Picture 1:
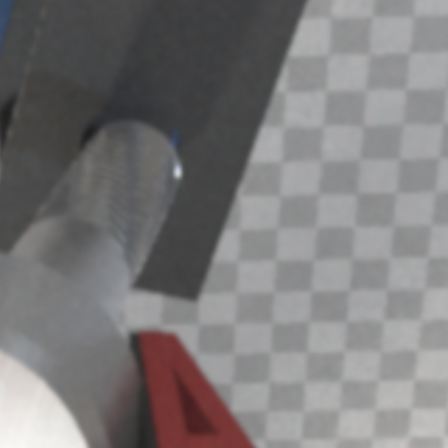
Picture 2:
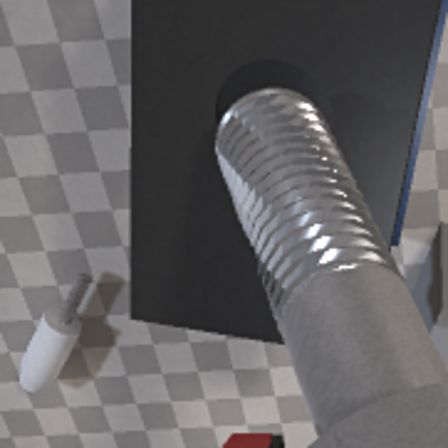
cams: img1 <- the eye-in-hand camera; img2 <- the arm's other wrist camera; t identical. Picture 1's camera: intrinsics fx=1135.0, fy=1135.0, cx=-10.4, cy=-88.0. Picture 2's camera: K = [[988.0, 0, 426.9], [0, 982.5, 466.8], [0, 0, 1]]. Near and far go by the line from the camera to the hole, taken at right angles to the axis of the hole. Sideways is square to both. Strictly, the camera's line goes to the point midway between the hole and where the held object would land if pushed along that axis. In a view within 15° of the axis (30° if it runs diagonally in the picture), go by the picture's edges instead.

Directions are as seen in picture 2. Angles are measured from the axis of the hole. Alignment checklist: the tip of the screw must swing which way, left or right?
right
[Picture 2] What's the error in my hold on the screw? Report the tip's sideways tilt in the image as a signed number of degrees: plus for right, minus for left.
-21°
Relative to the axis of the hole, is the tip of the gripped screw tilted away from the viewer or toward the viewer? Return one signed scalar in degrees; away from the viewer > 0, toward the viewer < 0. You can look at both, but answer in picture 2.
-1
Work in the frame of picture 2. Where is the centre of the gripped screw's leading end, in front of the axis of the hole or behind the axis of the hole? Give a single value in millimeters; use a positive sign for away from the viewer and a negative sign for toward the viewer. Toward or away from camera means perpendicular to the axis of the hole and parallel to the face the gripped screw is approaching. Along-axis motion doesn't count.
0.4
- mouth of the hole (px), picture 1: (129, 148)
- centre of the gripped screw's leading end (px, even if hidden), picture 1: (132, 164)
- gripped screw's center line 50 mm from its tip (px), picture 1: (68, 276)
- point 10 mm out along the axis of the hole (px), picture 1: (134, 175)
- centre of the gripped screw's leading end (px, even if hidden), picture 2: (271, 137)
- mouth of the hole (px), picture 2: (274, 119)
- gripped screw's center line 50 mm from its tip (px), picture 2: (349, 323)
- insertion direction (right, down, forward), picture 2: [0.00, -0.67, 0.74]
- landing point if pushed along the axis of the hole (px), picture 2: (275, 121)
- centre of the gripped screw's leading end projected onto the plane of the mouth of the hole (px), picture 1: (129, 147)
